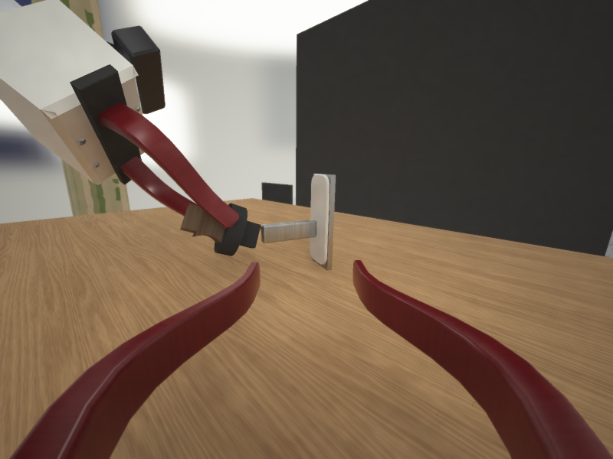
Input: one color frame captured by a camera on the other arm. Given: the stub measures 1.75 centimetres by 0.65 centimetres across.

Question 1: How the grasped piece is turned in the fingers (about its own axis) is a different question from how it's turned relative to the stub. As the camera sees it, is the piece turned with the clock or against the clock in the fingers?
with

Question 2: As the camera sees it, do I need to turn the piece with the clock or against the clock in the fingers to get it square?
against

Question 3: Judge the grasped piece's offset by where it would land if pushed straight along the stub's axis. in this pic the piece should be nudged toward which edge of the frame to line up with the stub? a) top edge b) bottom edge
a

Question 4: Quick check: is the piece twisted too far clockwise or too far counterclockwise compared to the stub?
counterclockwise

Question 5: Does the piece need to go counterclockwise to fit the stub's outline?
No

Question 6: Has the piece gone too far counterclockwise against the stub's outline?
Yes

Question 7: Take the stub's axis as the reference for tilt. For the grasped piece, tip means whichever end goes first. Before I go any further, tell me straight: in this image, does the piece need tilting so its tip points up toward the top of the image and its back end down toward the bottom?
Yes

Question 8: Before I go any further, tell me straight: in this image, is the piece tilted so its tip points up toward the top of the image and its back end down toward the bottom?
No

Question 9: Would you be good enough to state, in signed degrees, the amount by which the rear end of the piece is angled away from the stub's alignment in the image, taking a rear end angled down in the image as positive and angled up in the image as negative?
-21°

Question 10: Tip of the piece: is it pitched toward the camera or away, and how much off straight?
Away, 6°

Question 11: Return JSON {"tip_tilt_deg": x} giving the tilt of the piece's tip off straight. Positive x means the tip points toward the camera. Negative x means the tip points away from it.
{"tip_tilt_deg": -6}

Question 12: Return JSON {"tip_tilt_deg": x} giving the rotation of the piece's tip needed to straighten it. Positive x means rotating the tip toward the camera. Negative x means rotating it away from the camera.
{"tip_tilt_deg": 6}
